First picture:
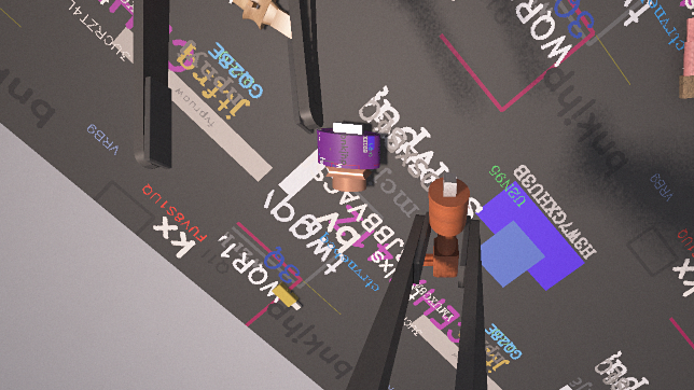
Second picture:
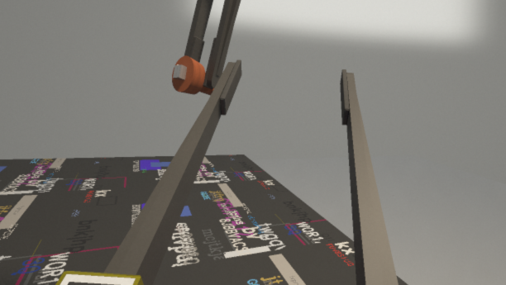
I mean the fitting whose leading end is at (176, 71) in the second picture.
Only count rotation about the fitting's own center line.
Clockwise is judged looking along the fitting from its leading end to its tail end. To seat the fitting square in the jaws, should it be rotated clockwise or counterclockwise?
clockwise

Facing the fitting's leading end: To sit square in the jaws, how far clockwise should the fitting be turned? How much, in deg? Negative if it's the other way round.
7

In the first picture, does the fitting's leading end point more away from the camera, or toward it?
toward
